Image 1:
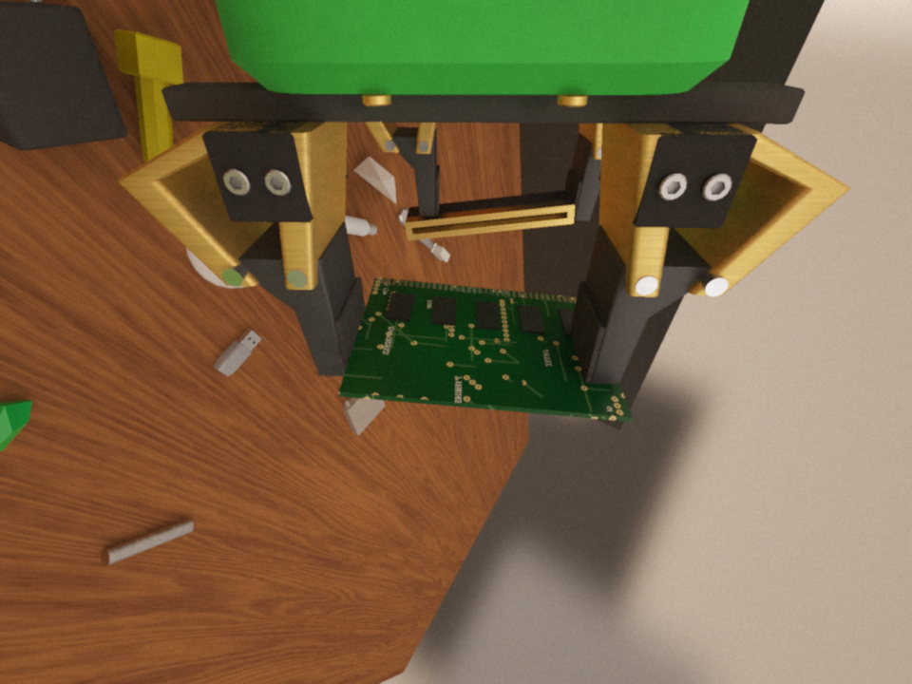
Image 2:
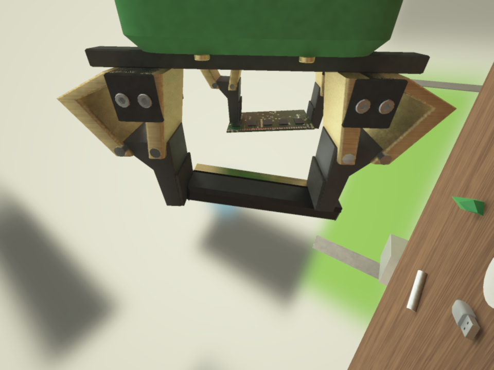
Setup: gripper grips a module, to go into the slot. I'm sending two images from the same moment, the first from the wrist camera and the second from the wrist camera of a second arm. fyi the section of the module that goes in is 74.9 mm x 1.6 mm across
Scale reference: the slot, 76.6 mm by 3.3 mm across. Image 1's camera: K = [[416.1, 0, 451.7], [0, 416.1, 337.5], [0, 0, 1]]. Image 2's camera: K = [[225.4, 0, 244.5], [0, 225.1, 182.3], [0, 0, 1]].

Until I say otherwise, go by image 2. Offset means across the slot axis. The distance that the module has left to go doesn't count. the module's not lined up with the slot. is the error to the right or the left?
to the right
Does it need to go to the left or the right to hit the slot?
left
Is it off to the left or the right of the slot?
right
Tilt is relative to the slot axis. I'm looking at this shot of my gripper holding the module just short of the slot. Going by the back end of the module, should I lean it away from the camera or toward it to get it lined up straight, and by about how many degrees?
Toward the camera, 3°
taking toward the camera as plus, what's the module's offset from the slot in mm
+1.6 mm
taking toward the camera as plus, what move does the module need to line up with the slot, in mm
-1.6 mm
